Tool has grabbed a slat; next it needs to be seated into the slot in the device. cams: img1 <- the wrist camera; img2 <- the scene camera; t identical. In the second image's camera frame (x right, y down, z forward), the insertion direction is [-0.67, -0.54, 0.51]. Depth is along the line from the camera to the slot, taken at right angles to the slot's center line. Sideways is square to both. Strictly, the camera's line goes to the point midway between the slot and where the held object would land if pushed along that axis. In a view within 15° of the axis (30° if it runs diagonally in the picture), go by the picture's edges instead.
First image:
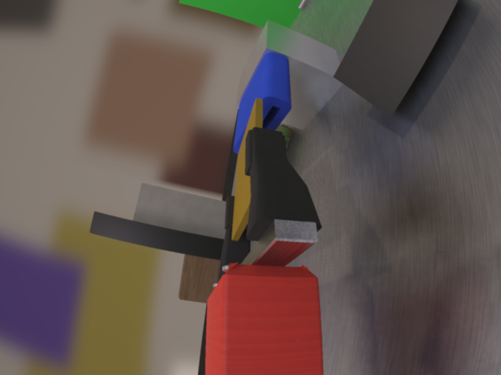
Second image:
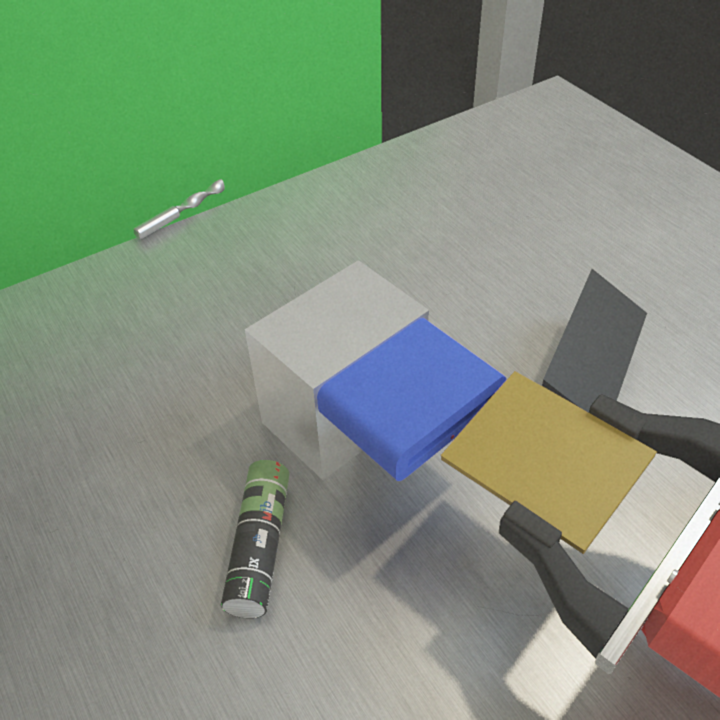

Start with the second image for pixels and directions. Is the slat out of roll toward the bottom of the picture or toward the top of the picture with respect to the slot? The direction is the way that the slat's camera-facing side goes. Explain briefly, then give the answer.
Across its leading end, its midline runs from (440,457) to (514,373)
Matched to the slot, that would run from (440,452) to (513,378)
So it's rolled about 8° toward the bottom of the picture
Final answer: down
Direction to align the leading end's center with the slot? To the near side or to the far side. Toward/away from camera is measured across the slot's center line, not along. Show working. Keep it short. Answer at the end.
The second image: leading end at (478,414), slot at (452,428)
The first image: leading end at (249,128), slot at (260,131)
Let g be the gap along the axis, d the offset away from the second image's camera, and s the offset downward in the second image
s ≈ -10.7 mm
In the second image it looks 4.1 mm out along the axis: 0.92 g + 0.39 d + 0.01 s = 4.1
In the first image it looks -6.8 mm across the axis (right is positive): 0.98 d + 0.21 s = -6.8
Solving: g = 6.5 mm, d = -4.6 mm
Final answer: far side
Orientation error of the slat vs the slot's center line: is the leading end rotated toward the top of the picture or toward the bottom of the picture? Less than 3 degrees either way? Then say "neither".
down
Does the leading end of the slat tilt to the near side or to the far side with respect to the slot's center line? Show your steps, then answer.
Leading end at (478,414)
50 mm back along its center line: (593,484)
If it were straight, that would be at (583,494)
The difference has a component of 1.9 px to the far side
At about 0.67 px/mm, that's 1.9 / 0.67 = 2.8 mm
Its tail end leans asin(2.8 / 50) = 3° that way, so its leading end points to the near side
Final answer: near side
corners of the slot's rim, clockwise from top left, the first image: (272,105), (280,108), (250,152), (243,150)
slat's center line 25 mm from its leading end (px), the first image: (247,161)
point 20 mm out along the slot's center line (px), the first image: (258,157)
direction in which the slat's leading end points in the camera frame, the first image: [0.03, -0.84, 0.55]
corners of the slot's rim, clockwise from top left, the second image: (408,460), (495,392), (494,400), (408,467)
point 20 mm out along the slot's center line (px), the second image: (491,459)
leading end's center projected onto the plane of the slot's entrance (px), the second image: (466,404)
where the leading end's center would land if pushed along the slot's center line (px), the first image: (249,120)
